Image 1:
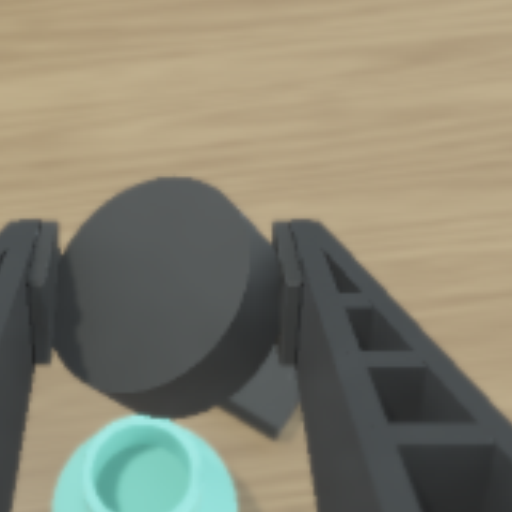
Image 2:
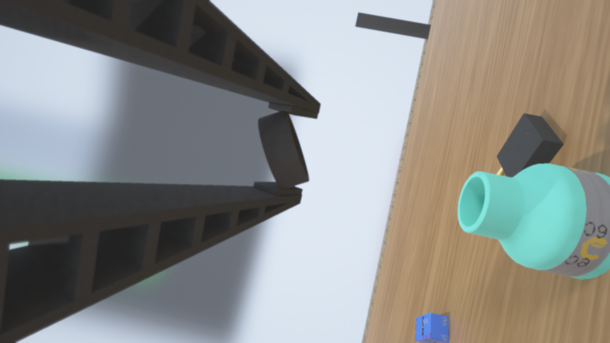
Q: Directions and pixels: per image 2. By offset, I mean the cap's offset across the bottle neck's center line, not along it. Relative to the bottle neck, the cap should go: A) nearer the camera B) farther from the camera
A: B
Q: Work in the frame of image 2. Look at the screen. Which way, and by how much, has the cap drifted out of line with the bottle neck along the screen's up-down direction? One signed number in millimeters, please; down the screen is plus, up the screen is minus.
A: -7.6 mm
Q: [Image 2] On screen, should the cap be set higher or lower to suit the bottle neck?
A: lower
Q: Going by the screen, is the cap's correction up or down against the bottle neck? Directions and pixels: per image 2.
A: The correction is down on the screen.
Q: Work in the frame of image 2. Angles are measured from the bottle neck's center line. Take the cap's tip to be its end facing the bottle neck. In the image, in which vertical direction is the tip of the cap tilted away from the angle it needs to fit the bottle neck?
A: Up
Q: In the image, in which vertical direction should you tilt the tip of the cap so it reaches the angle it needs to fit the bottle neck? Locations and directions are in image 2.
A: Down
